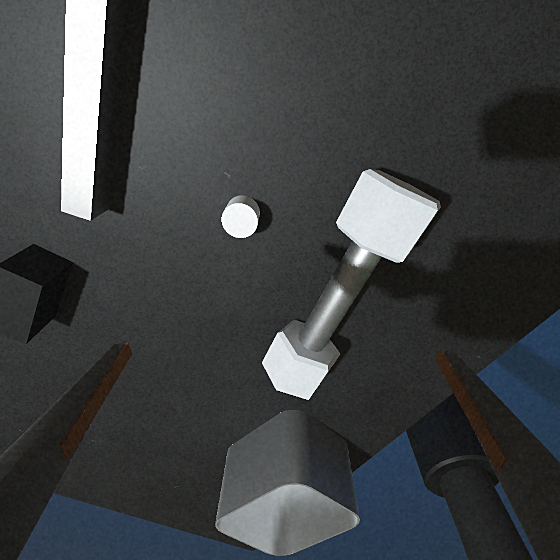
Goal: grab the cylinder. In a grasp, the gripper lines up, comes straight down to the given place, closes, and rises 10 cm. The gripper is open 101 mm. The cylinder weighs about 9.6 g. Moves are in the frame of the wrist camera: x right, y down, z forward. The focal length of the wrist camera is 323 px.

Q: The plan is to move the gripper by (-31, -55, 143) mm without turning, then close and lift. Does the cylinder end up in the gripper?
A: No

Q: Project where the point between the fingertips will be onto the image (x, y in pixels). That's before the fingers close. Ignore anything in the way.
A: (241, 239)
